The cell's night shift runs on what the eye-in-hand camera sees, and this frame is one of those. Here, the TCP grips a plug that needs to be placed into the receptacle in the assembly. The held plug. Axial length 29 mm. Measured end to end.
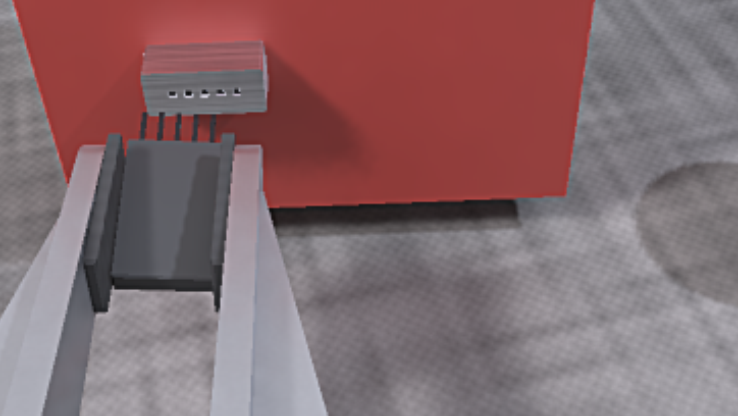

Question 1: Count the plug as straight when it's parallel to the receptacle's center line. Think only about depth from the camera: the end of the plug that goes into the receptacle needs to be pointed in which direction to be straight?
Away from the camera

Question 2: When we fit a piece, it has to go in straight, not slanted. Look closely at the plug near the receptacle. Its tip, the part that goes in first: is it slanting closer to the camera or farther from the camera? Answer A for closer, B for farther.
A

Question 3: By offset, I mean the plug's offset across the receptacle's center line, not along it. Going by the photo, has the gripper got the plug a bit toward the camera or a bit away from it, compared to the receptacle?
A bit toward the camera, 1.7 mm.

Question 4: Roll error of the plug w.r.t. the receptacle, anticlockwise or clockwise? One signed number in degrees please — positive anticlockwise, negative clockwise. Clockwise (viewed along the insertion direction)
-7.4

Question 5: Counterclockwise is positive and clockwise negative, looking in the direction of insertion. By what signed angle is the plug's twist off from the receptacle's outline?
-7.4°

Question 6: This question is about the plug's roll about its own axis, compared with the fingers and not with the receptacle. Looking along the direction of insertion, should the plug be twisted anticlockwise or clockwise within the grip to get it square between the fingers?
anticlockwise

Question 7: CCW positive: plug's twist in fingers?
-4.2°

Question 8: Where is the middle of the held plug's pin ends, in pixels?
(179, 114)

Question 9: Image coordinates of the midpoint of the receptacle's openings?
(204, 93)

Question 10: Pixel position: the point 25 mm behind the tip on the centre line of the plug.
(166, 256)

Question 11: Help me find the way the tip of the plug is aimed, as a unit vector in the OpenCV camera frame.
[-0.01, -0.77, 0.64]

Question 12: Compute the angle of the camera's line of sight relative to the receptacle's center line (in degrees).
41.0 degrees

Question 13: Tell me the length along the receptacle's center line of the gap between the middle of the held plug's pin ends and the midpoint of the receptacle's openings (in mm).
7.5 mm

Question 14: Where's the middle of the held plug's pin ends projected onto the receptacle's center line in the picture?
(200, 125)

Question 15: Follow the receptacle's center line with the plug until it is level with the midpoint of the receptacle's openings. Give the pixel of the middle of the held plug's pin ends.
(183, 82)

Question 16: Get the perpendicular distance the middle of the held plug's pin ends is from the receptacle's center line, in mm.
3.8 mm
